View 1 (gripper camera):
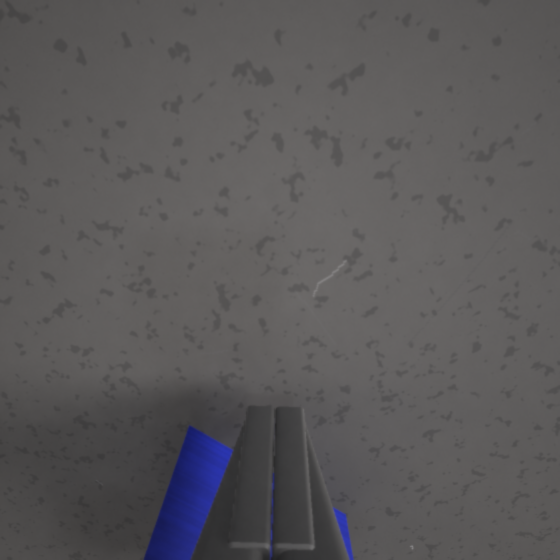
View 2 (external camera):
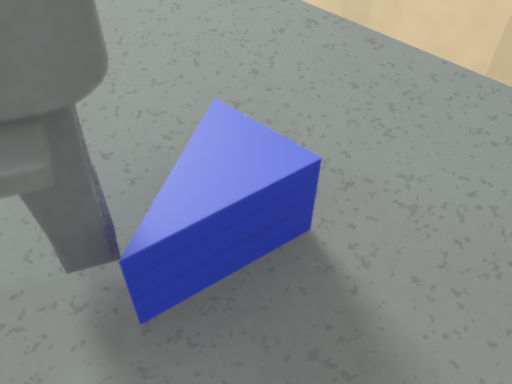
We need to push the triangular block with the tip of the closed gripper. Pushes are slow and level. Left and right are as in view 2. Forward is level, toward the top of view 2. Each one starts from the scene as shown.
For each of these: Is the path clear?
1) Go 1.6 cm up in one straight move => Yes
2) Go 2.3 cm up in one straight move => Yes
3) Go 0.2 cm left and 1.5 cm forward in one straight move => Yes
